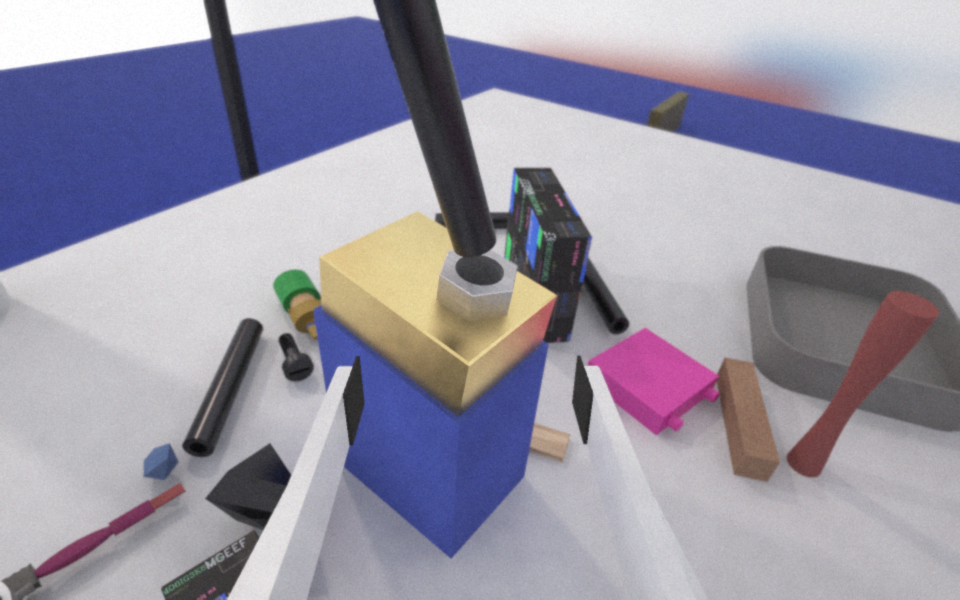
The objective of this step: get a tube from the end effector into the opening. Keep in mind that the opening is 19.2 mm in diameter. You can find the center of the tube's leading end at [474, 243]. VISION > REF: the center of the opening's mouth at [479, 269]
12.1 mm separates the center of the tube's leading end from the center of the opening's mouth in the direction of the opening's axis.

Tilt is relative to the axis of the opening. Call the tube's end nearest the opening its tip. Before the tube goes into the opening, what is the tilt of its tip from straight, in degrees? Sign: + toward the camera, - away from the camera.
-3°
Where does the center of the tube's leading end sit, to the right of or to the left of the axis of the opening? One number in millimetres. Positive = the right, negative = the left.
-3.6
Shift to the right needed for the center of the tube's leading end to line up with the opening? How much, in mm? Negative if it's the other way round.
3.6
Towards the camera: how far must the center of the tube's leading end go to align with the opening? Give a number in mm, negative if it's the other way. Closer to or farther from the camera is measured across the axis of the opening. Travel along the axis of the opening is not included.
-0.7
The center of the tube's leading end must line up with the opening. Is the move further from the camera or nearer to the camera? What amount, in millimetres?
Further, 0.7 mm
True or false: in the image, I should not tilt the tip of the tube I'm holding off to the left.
False
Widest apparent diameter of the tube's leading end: 44 px
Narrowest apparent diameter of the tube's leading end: 25 px
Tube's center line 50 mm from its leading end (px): [437, 115]
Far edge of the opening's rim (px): [482, 255]
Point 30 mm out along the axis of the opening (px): [492, 202]
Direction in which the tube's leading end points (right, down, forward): [0.22, 0.73, 0.65]
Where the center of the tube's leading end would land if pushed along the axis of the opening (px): [470, 268]
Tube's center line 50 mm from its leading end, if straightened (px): [498, 112]
